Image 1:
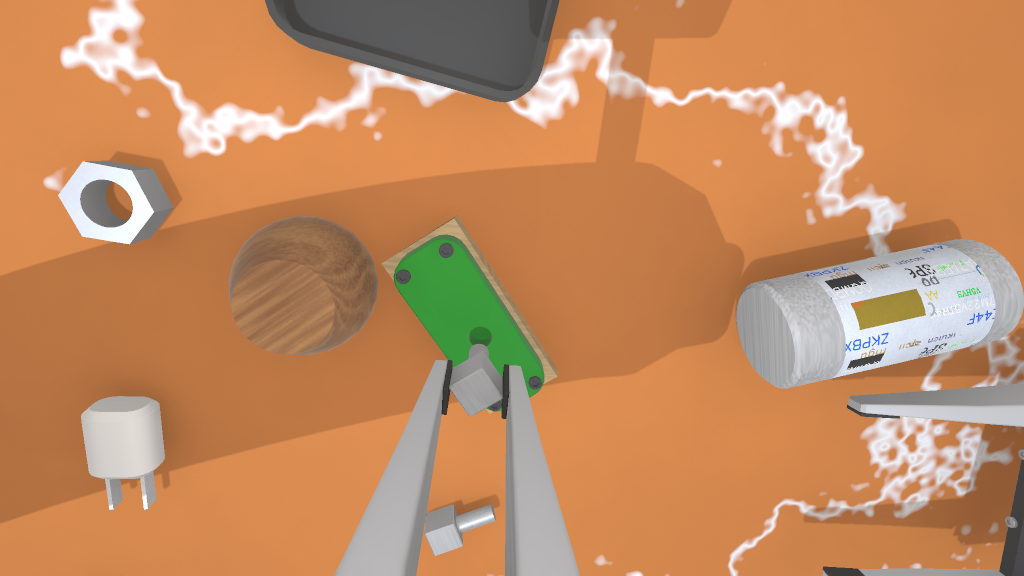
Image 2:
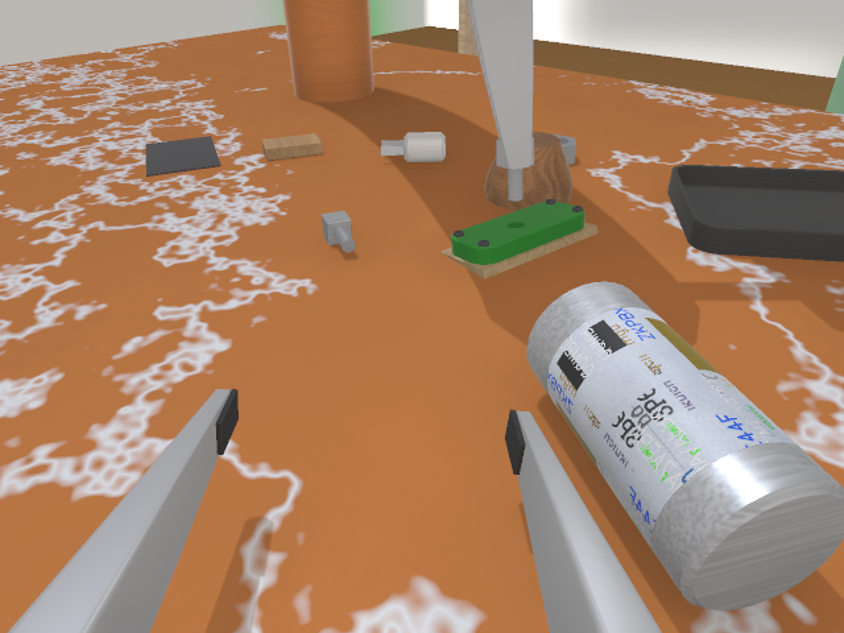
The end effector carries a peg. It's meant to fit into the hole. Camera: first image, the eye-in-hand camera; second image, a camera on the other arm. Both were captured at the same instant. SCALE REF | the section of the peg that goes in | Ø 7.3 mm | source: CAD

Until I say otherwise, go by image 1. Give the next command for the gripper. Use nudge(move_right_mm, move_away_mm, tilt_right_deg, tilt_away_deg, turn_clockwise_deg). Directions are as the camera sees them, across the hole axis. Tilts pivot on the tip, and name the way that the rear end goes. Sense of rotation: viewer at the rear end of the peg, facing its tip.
nudge(0.0, 0.0, 0, 1, 0)
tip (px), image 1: (479, 352)
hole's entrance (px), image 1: (480, 337)
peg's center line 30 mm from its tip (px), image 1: (476, 392)
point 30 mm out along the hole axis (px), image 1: (477, 372)
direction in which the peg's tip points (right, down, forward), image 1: [-0.03, -0.31, 0.95]
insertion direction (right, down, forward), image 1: [-0.02, -0.32, 0.95]
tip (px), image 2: (515, 198)
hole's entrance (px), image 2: (515, 225)
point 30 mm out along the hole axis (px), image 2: (514, 168)
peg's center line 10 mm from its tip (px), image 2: (515, 179)
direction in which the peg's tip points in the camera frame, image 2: [0.08, 0.88, 0.46]
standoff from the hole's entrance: 0.0141 m
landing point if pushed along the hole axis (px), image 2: (515, 225)
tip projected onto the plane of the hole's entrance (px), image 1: (480, 337)

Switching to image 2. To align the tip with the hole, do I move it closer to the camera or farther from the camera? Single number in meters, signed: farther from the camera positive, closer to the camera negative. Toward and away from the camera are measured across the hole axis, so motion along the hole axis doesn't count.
0.0000
